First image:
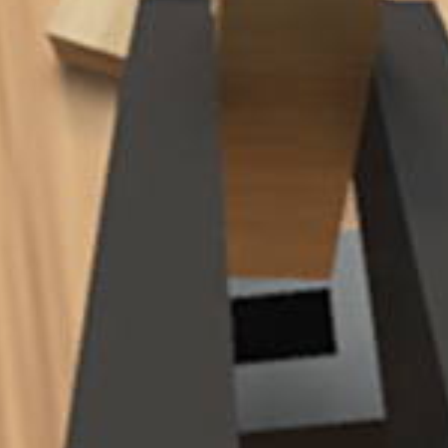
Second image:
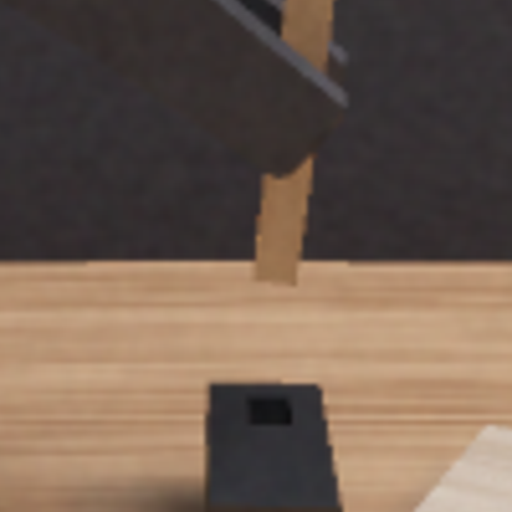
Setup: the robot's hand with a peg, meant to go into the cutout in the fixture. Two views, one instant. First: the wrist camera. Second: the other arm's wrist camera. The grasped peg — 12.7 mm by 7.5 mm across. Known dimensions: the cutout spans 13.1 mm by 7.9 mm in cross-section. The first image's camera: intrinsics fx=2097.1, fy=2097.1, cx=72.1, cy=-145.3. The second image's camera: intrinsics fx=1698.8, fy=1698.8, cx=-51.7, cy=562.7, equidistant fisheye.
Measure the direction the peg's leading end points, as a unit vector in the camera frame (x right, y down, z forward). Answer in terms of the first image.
[0.02, 0.56, 0.82]
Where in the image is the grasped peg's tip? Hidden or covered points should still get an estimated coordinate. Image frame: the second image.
(275, 266)
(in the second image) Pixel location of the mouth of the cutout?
(269, 410)
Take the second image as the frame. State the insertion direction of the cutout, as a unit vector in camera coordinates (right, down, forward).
[0.04, 0.88, 0.48]
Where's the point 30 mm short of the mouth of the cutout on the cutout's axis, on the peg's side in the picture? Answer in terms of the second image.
(275, 252)
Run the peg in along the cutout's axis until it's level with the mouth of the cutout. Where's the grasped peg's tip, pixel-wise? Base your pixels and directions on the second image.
(269, 414)
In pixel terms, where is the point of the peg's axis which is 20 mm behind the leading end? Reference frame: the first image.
(277, 154)
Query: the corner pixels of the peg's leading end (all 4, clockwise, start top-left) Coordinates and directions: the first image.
(202, 208), (328, 210), (331, 280), (202, 277)
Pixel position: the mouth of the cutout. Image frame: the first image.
(275, 326)
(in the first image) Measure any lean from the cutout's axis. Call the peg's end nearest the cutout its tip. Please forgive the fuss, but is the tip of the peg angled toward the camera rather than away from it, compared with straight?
Yes
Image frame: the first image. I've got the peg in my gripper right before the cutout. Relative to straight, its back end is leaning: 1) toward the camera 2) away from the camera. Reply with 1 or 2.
2
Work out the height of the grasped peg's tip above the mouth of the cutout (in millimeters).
28
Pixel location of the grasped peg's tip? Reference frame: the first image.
(265, 244)
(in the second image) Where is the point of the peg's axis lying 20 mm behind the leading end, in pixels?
(289, 162)
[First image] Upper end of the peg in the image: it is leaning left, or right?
right
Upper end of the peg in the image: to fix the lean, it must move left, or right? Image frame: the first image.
left
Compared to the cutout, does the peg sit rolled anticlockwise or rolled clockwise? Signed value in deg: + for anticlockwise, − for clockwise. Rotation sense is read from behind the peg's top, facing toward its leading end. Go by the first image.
-5
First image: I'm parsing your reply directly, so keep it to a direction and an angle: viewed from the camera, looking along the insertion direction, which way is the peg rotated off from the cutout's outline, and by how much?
clockwise 5°
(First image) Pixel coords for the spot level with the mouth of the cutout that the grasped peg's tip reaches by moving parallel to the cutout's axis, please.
(290, 325)
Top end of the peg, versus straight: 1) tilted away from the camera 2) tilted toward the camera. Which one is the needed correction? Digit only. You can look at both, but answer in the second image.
1
